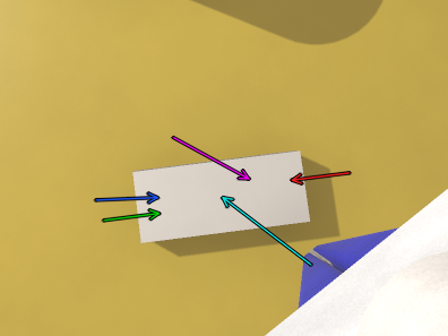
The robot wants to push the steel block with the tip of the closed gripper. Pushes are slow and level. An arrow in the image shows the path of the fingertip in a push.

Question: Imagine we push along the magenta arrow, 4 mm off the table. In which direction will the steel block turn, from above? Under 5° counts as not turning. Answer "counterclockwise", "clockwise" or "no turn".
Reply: clockwise
